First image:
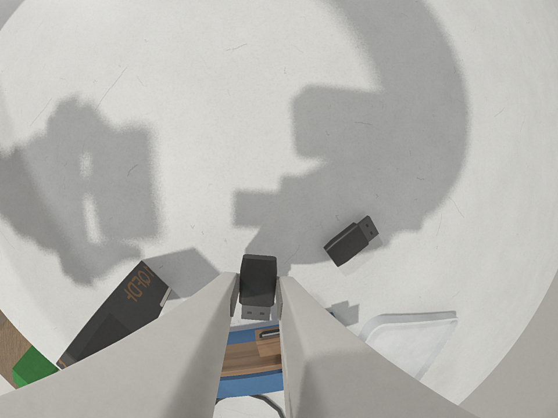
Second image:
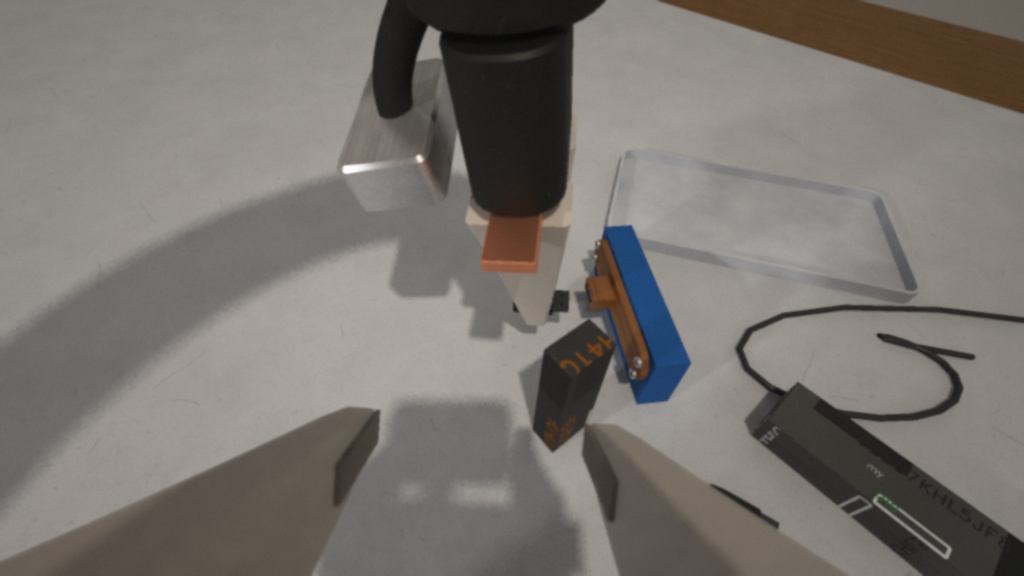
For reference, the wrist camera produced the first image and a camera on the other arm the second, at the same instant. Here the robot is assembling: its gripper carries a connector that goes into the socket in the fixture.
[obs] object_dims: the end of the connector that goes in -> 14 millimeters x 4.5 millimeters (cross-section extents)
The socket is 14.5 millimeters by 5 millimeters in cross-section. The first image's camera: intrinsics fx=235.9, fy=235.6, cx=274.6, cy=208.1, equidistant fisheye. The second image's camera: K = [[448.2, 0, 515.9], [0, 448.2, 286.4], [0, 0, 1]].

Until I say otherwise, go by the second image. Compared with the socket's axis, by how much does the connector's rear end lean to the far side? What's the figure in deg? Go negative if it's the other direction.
14
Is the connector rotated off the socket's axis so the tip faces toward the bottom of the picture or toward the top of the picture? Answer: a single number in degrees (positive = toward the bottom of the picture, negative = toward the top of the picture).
7
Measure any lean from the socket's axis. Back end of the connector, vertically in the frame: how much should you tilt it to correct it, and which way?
7°, down
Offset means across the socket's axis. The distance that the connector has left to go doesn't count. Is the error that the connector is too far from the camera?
No
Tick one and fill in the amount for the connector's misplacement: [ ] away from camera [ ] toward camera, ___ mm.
Toward camera, 6 mm
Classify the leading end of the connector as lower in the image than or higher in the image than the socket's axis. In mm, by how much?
Lower, 4 mm
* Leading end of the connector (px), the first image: [255, 317]
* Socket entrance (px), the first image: [272, 332]
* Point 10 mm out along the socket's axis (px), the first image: [269, 319]
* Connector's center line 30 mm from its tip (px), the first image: [259, 263]
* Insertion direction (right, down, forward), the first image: [0.14, 0.96, 0.22]
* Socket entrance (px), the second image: [588, 293]
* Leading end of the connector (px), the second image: [569, 302]
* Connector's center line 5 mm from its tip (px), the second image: [560, 301]
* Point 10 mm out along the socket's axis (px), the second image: [572, 294]
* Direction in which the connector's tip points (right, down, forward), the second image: [0.99, 0.04, -0.14]
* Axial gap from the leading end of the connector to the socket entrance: 14 mm
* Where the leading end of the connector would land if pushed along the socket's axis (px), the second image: [591, 300]
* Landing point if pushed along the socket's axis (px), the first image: [260, 337]
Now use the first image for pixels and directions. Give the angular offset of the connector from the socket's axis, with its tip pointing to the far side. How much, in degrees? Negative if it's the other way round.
-5
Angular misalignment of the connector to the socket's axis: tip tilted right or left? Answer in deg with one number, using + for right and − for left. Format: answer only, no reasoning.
-14
